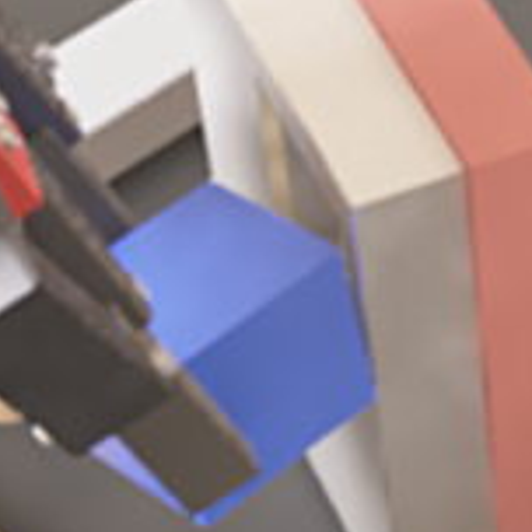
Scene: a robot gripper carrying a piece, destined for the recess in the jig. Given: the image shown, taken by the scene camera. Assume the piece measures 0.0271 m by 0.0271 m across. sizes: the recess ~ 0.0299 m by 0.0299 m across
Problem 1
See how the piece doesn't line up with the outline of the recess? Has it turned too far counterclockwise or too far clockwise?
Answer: counterclockwise
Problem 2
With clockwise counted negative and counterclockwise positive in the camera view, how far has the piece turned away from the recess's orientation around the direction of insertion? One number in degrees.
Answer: +8°
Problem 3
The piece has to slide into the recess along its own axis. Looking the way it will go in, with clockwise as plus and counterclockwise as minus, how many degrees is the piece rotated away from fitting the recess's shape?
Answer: -8°
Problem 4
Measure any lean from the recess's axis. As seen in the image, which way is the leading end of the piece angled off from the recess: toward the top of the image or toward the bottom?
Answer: top
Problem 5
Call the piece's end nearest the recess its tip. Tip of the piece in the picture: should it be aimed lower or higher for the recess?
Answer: lower
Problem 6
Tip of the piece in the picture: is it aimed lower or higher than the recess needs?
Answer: higher
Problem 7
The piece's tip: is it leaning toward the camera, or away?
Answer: away
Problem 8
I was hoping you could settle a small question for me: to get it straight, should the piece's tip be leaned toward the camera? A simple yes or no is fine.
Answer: Yes
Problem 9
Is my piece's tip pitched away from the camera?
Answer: Yes.
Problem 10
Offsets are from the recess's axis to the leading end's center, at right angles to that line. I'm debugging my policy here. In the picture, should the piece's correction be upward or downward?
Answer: Upward
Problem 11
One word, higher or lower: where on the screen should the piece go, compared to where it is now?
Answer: higher
